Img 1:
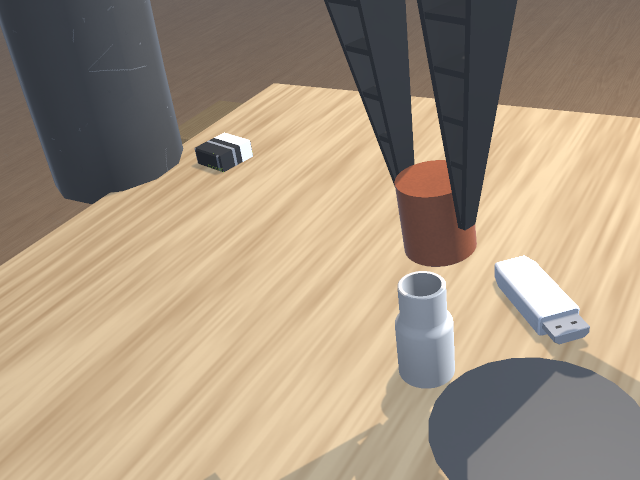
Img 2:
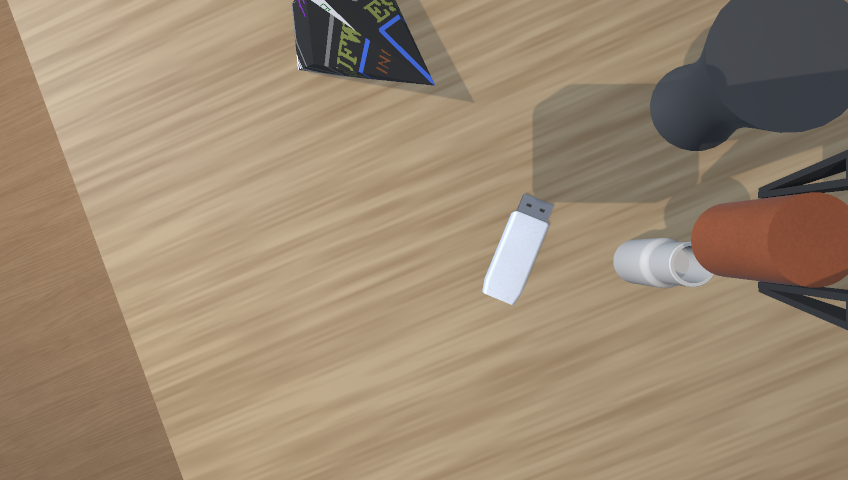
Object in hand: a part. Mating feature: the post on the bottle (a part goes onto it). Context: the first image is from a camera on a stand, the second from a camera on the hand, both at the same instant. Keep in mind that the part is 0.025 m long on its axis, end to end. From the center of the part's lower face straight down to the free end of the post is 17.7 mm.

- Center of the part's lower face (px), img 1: (440, 246)
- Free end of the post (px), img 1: (421, 284)
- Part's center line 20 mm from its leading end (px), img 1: (433, 191)
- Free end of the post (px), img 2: (693, 264)
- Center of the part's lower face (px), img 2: (727, 240)
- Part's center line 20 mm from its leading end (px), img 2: (795, 240)
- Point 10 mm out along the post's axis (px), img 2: (714, 265)
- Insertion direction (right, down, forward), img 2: [0.05, 0.03, 1.00]
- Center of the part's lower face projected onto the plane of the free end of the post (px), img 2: (687, 241)
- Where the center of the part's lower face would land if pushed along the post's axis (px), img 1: (442, 292)

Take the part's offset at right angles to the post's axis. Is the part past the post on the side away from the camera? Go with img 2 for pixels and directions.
No

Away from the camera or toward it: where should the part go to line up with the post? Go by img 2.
Away from it

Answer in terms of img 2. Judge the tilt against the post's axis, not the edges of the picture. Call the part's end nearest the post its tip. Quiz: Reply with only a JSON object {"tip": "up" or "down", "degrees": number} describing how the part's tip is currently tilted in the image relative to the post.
{"tip": "up", "degrees": 2}

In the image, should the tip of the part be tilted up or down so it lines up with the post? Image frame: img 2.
down

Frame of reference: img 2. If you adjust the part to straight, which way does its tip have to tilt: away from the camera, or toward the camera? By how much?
Away from the camera, 3 degrees

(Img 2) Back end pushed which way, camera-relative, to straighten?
Toward the camera.

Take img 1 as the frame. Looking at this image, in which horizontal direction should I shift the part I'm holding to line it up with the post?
To the left.

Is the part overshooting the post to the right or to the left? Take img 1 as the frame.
right
